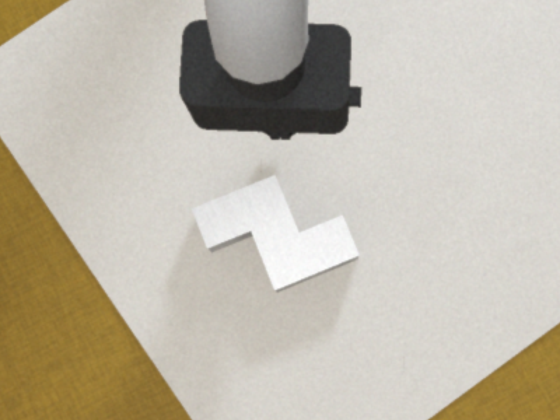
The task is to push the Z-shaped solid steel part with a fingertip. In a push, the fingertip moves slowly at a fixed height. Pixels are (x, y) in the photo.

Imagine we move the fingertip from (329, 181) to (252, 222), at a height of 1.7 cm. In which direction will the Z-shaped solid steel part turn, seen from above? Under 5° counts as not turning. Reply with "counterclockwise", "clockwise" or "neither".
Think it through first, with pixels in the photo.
In the photo, it goes mostly left.
The center of mass is at (276, 234).
The push's line passes above the center of mass.
Pushing left, above the center of mass, turns it counterclockwise.
Answer: counterclockwise
